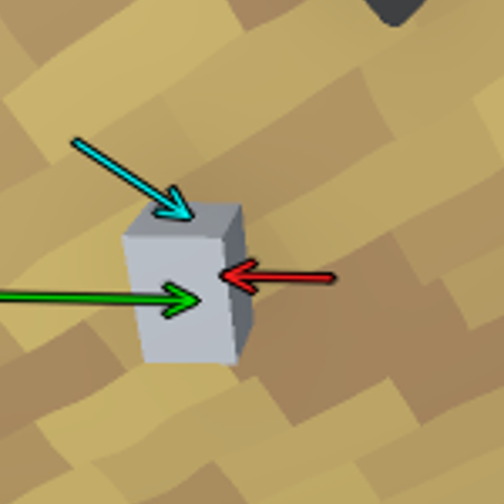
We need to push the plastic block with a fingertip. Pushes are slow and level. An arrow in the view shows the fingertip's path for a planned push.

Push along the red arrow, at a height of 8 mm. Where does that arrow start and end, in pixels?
From (331, 278) to (225, 275)

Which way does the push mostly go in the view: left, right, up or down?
left

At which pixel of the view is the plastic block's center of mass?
(193, 282)

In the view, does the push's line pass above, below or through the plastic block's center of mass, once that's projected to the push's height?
Through it

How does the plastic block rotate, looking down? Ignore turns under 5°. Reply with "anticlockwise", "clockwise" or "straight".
straight
